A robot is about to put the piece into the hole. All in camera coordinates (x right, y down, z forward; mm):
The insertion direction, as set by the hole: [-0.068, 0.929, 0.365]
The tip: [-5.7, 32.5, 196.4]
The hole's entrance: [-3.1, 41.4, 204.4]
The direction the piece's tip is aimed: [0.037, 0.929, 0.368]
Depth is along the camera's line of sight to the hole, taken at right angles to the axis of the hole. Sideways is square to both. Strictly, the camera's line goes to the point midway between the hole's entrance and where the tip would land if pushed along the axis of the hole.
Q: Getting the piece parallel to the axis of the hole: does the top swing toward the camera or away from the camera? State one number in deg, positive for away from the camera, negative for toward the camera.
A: +0.3
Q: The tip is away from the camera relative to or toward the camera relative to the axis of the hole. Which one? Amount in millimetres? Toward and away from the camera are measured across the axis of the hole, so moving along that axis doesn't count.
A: 4.3 mm toward
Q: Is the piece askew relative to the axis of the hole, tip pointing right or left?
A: Right
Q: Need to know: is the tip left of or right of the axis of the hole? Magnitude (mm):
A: 3.2 mm left
